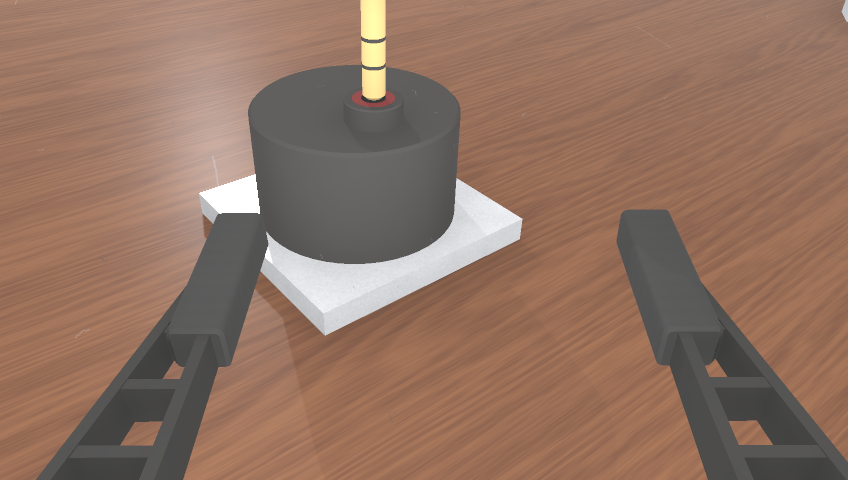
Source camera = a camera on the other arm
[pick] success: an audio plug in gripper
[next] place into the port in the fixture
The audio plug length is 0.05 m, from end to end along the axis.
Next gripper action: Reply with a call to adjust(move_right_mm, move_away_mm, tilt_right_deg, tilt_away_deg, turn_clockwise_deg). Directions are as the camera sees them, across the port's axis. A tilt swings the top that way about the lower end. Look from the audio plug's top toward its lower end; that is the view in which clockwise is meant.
adjust(-0.1, -0.3, 0, 0, 0)
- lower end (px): [373, 96]
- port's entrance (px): [373, 97]
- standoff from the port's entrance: 0.2 mm
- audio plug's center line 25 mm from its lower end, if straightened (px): [372, 6]
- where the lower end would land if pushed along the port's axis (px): [373, 97]
